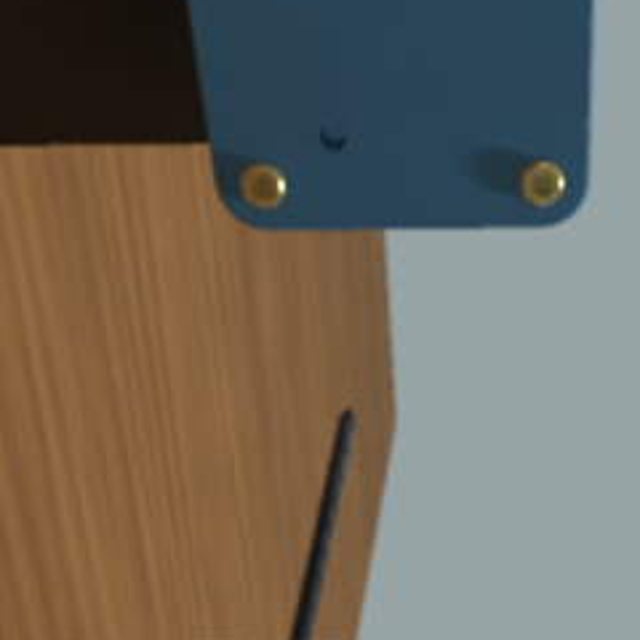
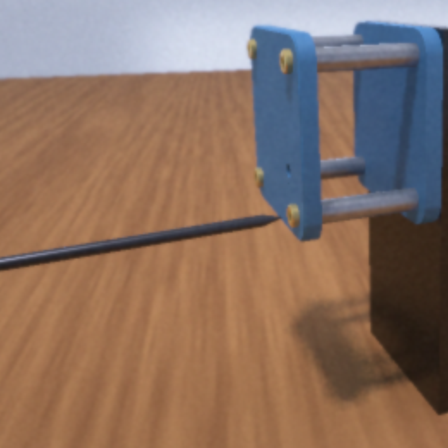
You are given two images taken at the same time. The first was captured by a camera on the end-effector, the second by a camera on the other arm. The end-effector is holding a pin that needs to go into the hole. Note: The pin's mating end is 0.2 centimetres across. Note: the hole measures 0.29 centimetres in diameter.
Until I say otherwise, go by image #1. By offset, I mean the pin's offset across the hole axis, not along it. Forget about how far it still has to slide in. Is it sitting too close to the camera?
No
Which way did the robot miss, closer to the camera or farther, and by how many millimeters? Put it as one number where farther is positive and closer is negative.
+26.9 mm
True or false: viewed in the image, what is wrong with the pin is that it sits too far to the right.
True
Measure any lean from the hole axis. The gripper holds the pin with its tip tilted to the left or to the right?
The tip is tilted to the right.
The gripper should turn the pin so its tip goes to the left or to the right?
So the tip goes to the left.
